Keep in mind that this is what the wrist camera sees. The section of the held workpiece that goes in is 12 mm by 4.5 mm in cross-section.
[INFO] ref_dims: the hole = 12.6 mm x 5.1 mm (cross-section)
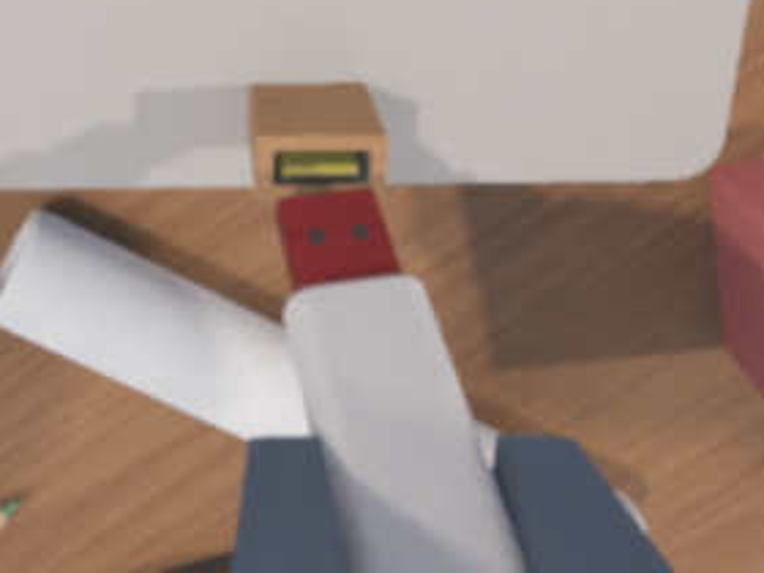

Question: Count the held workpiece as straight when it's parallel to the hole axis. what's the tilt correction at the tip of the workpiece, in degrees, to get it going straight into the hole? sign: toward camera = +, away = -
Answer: -25°

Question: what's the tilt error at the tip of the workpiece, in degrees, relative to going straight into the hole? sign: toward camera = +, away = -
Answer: +25°

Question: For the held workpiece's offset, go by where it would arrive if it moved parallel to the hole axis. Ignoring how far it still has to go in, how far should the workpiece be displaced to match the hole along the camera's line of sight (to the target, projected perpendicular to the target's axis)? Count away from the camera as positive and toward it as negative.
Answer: -1.8 mm

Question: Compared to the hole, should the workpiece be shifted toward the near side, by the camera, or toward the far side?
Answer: Toward the near side, 1.8 mm.

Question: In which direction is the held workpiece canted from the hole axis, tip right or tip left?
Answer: Left

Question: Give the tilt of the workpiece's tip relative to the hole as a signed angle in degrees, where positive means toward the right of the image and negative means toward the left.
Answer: -2°

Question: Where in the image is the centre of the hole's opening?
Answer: (321, 167)

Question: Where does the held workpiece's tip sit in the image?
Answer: (322, 201)

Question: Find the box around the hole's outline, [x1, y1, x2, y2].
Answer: [272, 149, 371, 185]

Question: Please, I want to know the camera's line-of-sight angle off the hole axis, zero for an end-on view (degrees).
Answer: 34°

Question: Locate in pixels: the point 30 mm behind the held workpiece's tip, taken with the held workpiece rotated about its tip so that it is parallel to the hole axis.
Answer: (374, 407)

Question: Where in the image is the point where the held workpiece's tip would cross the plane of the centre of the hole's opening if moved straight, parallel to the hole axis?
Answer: (317, 180)

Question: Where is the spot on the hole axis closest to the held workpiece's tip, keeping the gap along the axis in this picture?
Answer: (326, 187)

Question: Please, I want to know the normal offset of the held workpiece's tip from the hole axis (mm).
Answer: 2.0 mm
